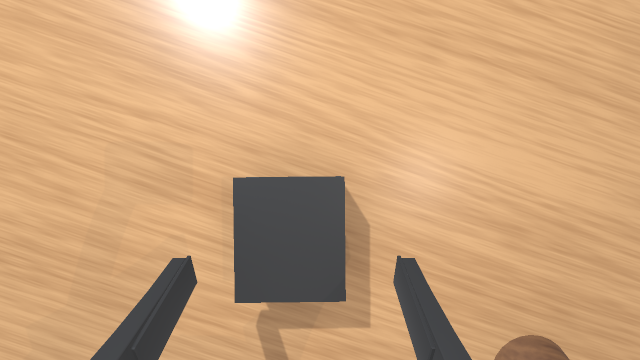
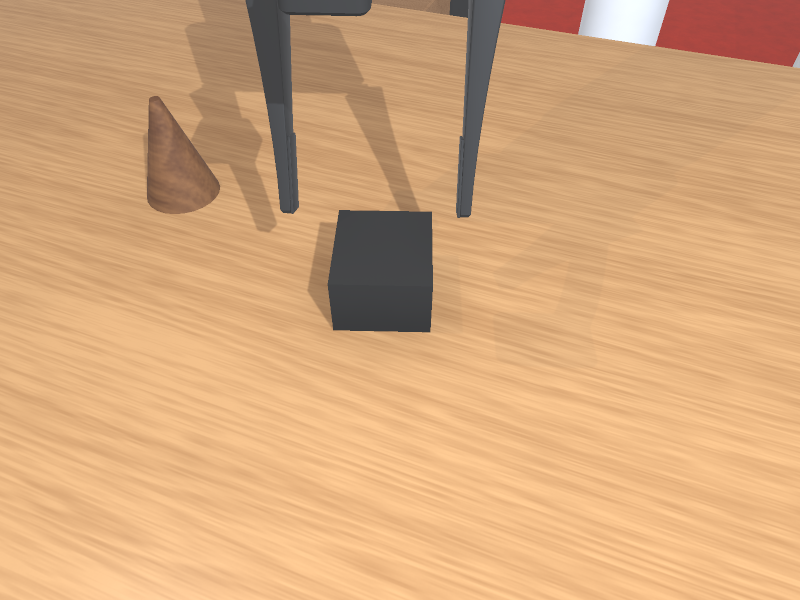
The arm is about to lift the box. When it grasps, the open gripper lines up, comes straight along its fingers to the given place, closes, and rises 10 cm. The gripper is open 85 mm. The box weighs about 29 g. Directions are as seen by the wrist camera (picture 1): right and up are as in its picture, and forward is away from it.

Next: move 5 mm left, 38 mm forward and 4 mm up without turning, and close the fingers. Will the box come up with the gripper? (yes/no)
yes

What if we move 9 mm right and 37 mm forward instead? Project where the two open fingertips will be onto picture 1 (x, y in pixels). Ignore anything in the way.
[239, 247] and [392, 247]

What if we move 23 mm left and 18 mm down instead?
[140, 310] and [341, 310]

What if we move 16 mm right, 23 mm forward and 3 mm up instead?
[246, 249] and [414, 249]
